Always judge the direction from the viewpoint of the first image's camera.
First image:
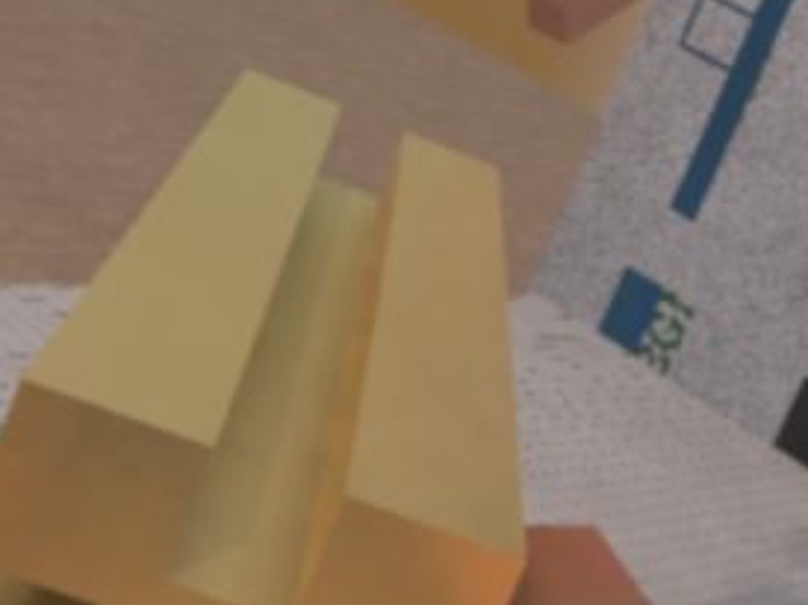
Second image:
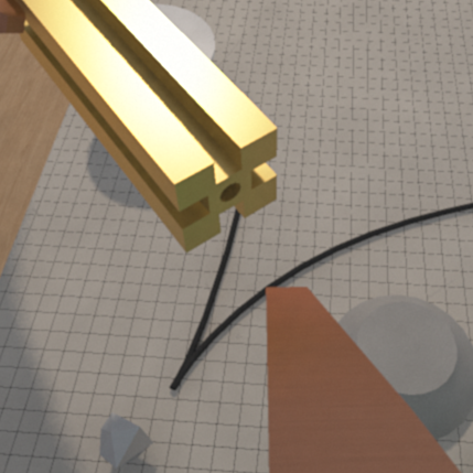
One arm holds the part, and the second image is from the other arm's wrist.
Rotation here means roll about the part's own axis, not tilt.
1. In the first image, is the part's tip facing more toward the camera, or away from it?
away
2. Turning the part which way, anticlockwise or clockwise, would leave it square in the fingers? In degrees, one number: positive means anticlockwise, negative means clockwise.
24
